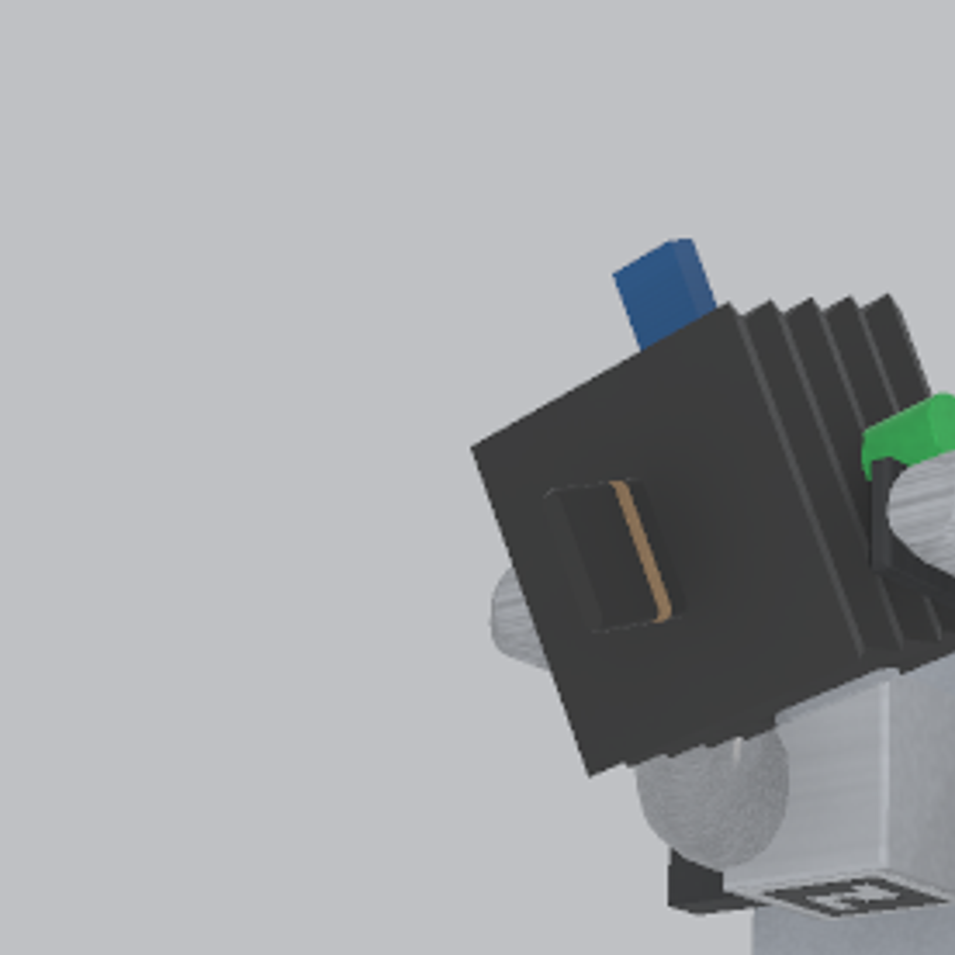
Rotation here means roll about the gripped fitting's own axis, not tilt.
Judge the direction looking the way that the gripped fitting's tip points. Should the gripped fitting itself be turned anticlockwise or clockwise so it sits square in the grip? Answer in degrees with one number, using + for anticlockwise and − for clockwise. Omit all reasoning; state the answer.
10.8

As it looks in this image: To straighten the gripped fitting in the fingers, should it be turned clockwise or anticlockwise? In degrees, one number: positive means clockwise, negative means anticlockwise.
10.8

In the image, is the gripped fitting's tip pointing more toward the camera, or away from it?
toward
